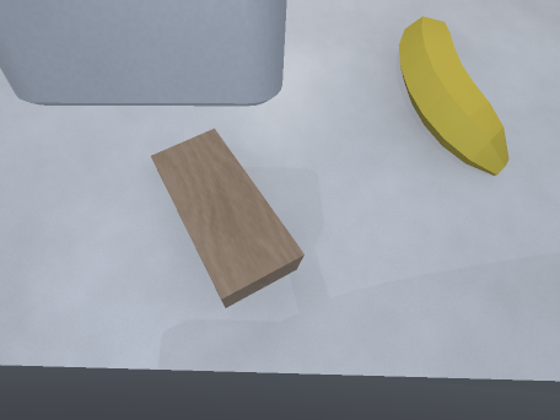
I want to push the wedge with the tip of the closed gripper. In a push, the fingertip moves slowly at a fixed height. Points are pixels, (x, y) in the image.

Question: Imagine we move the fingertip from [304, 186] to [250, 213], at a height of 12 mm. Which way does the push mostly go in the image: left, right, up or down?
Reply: left

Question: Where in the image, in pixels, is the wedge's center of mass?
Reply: [229, 224]

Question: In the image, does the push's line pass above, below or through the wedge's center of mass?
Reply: Through it

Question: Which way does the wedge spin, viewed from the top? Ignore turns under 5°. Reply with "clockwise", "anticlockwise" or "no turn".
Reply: no turn
